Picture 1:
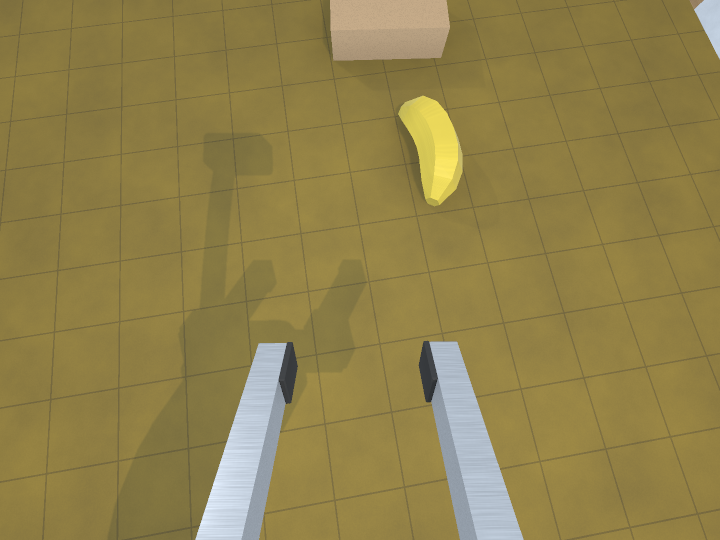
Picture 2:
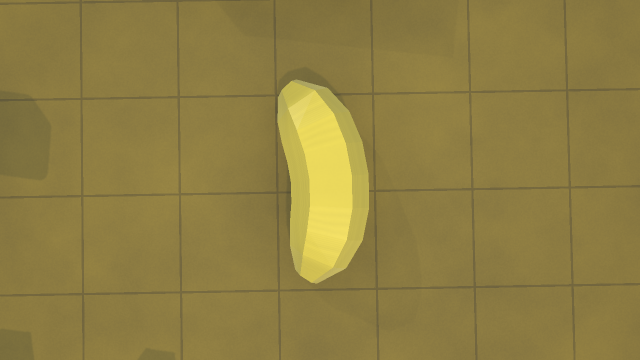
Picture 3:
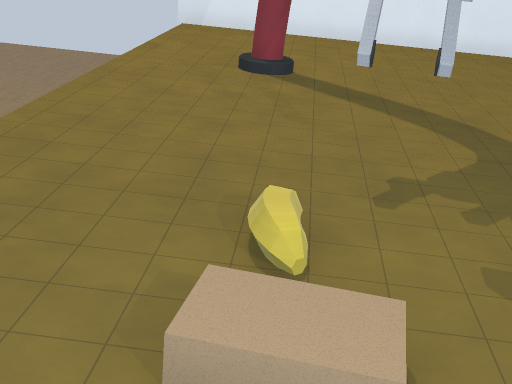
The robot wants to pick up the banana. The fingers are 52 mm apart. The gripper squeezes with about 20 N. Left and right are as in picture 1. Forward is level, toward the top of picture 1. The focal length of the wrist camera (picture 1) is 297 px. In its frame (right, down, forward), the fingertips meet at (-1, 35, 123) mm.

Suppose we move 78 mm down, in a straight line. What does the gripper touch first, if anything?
Nothing

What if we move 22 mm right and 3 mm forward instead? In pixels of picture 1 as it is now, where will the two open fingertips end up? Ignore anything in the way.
(349, 347) and (473, 346)

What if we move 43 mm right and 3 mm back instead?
(398, 360) and (523, 359)

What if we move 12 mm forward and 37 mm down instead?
(310, 327) and (405, 326)

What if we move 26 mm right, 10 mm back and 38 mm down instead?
(358, 368) and (455, 367)
